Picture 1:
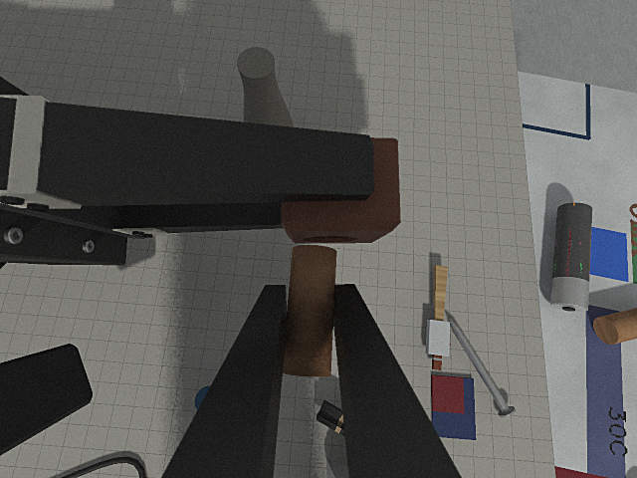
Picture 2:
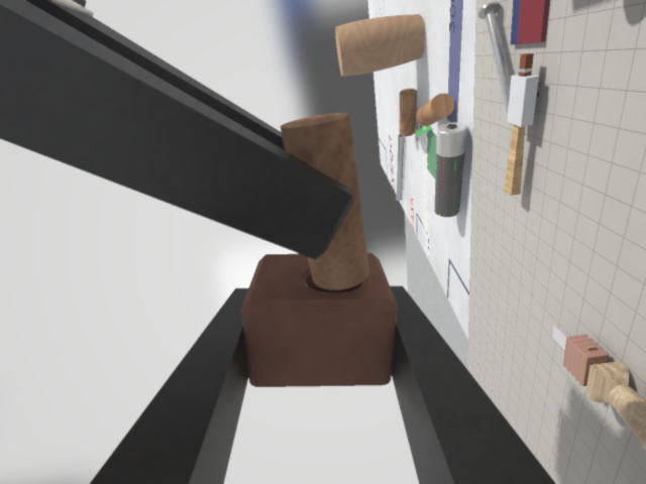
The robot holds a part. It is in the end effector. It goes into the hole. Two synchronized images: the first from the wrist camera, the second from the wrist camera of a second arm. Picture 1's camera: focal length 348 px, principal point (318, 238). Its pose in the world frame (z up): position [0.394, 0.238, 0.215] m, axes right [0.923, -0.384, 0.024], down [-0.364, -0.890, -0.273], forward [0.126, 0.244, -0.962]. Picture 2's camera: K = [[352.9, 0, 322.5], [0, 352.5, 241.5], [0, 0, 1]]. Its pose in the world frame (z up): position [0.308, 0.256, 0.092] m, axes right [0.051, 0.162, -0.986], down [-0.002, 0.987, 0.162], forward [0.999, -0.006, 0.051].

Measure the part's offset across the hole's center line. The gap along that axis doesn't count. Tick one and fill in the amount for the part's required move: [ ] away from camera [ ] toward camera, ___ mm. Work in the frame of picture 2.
Away from camera, 5.5 mm
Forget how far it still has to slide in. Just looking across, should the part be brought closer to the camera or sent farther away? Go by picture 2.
farther away
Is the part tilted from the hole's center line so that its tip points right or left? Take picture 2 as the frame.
Right
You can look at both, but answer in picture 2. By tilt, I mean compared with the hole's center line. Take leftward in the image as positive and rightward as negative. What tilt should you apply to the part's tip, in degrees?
9°
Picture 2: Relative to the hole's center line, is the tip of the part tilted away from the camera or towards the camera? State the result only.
Away
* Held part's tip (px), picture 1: (314, 250)
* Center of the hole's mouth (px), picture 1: (330, 239)
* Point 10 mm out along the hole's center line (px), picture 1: (330, 267)
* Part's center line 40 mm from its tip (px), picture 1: (306, 369)
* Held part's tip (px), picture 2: (340, 273)
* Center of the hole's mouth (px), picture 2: (334, 276)
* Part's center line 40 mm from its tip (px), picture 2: (315, 126)
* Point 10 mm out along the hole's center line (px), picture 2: (334, 245)
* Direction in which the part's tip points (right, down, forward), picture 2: [0.16, 0.89, 0.43]
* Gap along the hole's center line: 3.8 mm
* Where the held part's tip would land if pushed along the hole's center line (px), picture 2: (340, 285)
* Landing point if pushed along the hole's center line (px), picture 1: (314, 240)
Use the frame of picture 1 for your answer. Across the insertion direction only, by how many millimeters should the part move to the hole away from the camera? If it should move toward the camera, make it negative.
-1.3 mm
